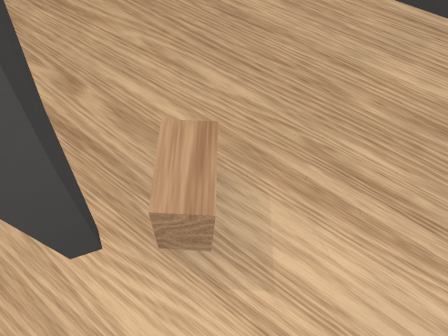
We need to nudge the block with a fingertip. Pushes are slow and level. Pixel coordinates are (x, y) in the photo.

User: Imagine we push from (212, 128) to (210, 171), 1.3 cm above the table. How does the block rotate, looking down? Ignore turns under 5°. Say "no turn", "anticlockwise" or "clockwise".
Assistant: clockwise
